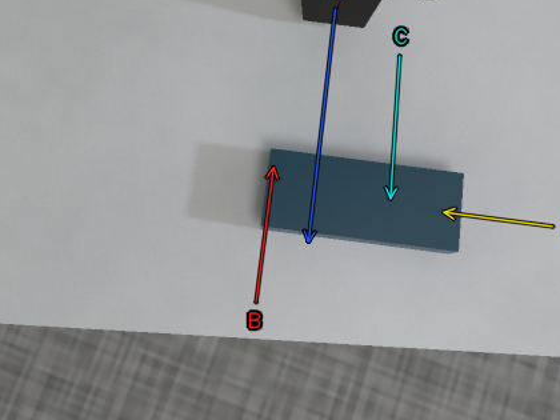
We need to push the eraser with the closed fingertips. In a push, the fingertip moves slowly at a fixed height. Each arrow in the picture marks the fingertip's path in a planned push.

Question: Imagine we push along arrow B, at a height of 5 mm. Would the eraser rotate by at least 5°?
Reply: Yes.
